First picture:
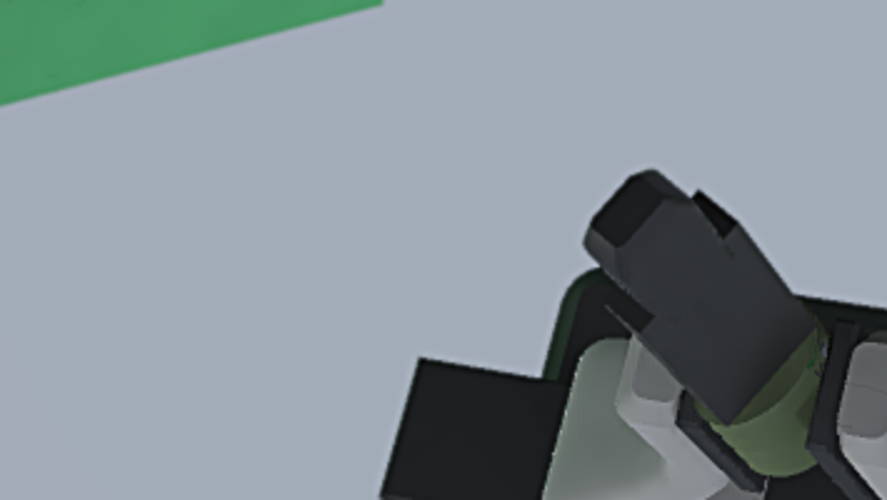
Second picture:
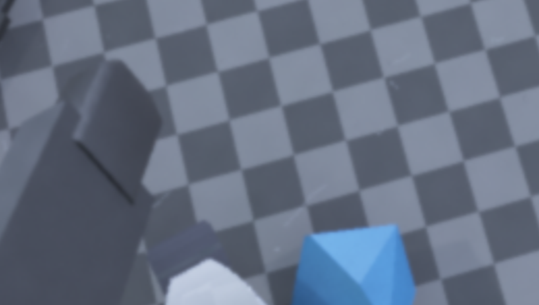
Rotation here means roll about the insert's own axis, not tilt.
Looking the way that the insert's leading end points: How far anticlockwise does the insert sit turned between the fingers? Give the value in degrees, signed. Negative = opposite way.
29

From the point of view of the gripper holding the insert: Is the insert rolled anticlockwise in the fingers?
yes
